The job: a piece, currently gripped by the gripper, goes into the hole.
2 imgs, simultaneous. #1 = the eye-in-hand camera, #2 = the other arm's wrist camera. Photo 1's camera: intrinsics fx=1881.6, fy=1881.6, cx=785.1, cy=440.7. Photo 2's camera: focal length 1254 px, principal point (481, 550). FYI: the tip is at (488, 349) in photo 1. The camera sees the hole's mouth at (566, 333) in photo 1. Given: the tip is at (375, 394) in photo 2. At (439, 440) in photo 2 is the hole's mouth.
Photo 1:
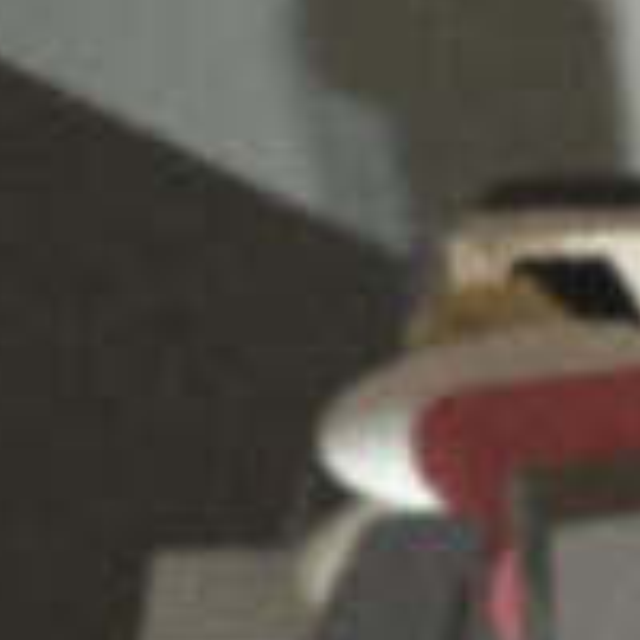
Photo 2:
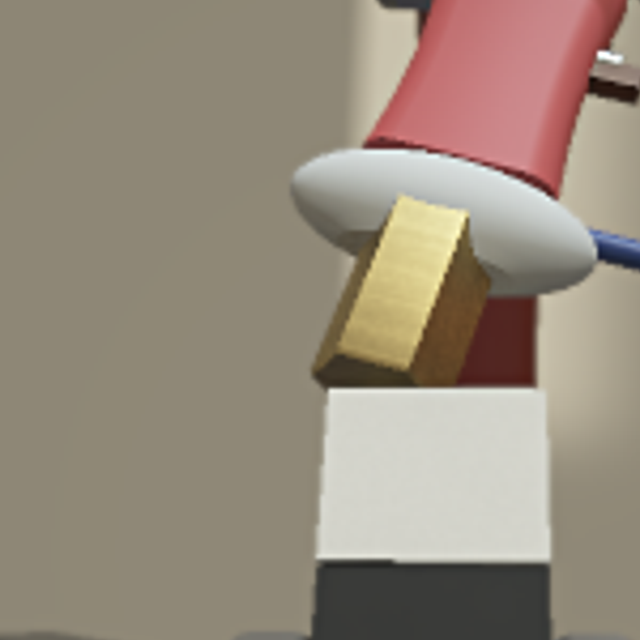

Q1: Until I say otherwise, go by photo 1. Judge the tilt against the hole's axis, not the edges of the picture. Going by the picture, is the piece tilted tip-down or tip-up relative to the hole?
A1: tip-up
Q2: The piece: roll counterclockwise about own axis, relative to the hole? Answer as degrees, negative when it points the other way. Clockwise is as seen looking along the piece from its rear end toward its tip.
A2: 1
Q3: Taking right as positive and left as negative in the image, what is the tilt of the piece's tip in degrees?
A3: -17°
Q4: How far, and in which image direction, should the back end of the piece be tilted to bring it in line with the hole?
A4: 17° to the left
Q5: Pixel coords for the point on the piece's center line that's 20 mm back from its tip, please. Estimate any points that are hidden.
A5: (542, 412)
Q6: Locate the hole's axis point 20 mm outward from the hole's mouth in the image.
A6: (551, 383)
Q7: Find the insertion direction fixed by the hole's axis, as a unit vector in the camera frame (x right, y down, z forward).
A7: [-0.06, -0.24, 0.97]
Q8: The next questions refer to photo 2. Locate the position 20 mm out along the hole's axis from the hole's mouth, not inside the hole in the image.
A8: (443, 271)
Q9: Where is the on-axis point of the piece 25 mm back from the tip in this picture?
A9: (454, 193)
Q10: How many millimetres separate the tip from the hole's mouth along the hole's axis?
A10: 5.0 mm
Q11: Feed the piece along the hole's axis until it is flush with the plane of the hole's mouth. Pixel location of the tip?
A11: (373, 439)
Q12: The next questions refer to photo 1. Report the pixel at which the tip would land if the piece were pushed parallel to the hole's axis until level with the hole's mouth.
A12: (494, 337)
